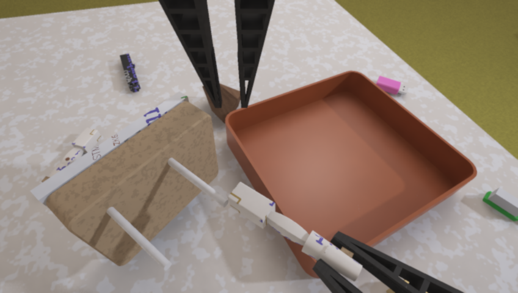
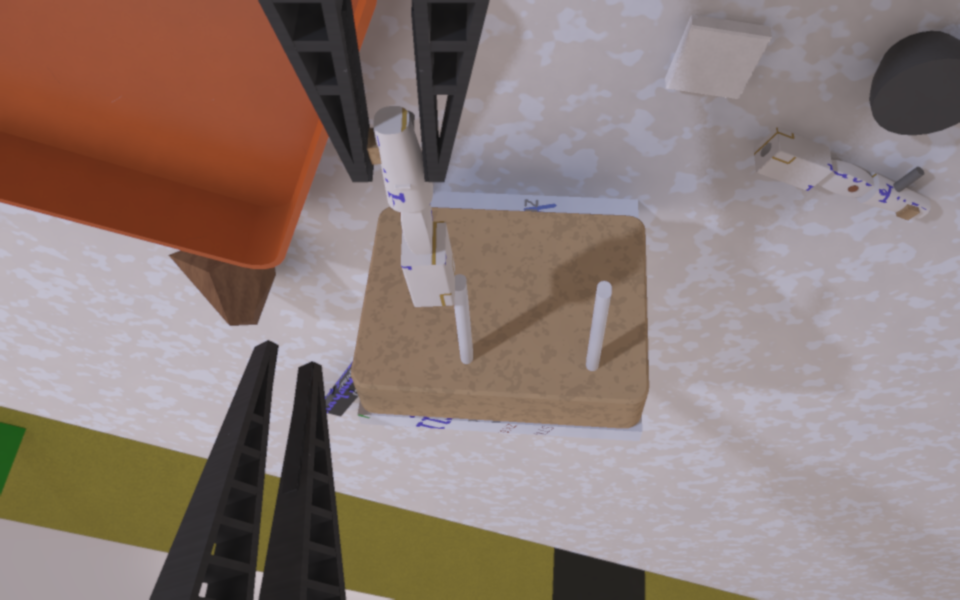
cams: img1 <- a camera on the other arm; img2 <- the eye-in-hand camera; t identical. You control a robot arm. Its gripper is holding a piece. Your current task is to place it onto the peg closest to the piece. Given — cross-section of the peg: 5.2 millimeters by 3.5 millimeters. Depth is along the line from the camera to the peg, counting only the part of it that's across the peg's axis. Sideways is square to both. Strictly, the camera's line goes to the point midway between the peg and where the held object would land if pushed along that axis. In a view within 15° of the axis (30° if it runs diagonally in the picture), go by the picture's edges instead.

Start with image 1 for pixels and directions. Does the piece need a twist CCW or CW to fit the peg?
It needs a 5° twist CW.
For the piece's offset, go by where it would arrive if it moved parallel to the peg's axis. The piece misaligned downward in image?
No
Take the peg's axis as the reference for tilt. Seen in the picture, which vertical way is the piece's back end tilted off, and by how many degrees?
Up, 3°
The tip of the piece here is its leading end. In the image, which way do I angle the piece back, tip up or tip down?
Tip up
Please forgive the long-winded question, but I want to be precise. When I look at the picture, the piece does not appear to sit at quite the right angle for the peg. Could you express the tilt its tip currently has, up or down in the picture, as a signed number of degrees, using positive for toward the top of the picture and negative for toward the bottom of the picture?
-3°
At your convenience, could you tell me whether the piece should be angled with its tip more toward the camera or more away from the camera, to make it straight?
Toward
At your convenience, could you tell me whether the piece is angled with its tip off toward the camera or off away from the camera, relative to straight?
Away
